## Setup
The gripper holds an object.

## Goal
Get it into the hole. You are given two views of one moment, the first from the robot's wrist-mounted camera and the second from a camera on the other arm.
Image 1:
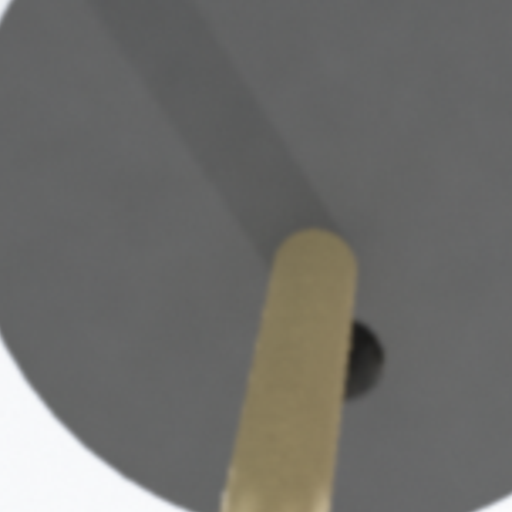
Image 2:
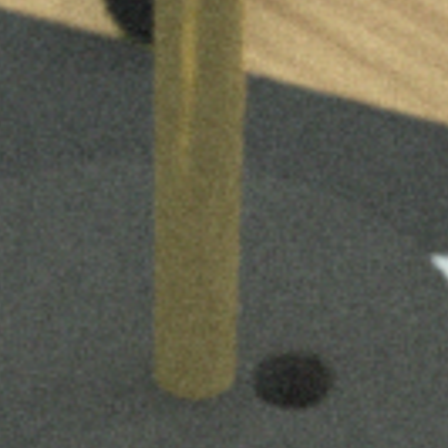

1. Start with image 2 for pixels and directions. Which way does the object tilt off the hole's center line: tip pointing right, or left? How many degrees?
0 degrees
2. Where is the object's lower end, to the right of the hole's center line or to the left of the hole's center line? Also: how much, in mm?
left, 9.3 mm
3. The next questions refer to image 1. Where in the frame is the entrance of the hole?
(339, 359)
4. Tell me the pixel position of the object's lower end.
(315, 269)
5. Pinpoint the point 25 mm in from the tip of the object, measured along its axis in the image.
(299, 365)
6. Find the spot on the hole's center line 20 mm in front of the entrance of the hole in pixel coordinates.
(329, 440)
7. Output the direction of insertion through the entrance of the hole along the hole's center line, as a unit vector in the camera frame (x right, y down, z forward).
[0.00, -0.48, 0.88]
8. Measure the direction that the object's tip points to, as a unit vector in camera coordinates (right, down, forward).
[0.00, -0.48, 0.88]
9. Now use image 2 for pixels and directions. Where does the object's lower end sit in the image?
(194, 372)
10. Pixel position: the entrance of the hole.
(291, 378)
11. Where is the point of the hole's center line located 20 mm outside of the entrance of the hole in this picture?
(301, 209)
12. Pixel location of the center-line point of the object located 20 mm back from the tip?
(197, 202)
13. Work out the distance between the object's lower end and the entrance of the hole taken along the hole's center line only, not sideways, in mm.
0.9 mm
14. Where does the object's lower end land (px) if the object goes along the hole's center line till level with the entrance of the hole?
(194, 378)
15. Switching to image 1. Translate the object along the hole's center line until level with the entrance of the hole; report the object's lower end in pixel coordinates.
(315, 267)
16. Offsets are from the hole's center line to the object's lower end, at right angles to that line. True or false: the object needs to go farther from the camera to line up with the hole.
True
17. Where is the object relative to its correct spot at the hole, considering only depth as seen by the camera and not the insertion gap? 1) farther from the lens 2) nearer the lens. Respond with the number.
2
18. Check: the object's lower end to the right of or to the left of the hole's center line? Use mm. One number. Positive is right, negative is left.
-3.4
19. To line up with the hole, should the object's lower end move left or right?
right
